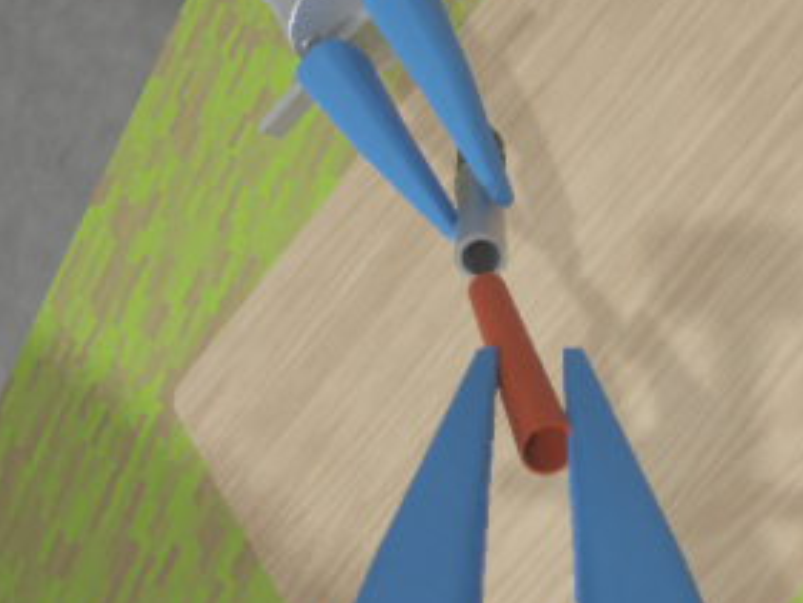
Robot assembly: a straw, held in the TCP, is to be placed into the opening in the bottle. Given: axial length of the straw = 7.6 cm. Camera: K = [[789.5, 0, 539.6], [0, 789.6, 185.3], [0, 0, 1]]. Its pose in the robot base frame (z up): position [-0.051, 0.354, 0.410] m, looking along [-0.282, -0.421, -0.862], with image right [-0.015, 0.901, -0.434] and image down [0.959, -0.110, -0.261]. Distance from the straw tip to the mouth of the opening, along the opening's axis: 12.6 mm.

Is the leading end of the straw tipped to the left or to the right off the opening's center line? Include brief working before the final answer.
Leading end at [487, 290]
50 mm back along its center line: [521, 379]
If it were straight, that would be at [489, 408]
The difference has a component of 32.6 px to the right
At about 4.76 px/mm, that's 32.6 / 4.76 = 6.8 mm
Its tail end leans asin(6.8 / 50) = 8° that way, so its leading end points to the left
Answer: left
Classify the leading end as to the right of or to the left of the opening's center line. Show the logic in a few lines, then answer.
Leading end at [487, 290], opening at [481, 257]
Gap along the axis ≈ 12.6 mm
Pushed straight in, it lands at [487, 268]
Its miss has a component of 6.0 px to the right
Scale that way ≈ 3.54 px/mm
Offset = 6.0 / 3.54 = 1.7 mm
Answer: right
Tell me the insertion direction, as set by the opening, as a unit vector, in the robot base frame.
[-0.62, -0.41, -0.67]
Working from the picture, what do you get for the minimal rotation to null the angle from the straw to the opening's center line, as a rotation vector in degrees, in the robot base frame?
[6, 4, -8]
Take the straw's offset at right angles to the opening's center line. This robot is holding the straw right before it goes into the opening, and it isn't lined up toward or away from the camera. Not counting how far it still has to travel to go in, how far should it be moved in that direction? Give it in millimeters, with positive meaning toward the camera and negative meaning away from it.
+3.5 mm
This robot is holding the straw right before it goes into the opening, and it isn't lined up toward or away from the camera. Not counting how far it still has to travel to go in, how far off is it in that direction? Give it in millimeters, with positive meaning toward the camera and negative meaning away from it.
-3.5 mm
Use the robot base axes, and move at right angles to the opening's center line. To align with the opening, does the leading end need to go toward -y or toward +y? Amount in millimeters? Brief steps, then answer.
Move to the right ≈ -1.7 mm, along [-0.04, 0.87, -0.49]
Move away from the viewer ≈ -3.5 mm, along [0.78, -0.28, -0.55]
y: -1.7 × 0.87 + -3.5 × -0.28 = -0.5 mm
Answer: 0.5 mm -y
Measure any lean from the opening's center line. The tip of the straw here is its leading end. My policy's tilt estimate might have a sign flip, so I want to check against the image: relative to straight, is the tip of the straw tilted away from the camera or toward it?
The tip is tilted away from the camera.
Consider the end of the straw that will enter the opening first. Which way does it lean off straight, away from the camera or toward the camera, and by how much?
Away from the camera, 7°
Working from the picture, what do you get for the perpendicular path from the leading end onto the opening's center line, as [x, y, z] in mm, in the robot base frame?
[-2.7, -0.5, 2.8]
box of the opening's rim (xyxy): [461, 239, 500, 275]
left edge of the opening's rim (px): [460, 258]
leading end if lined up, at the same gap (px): [480, 279]
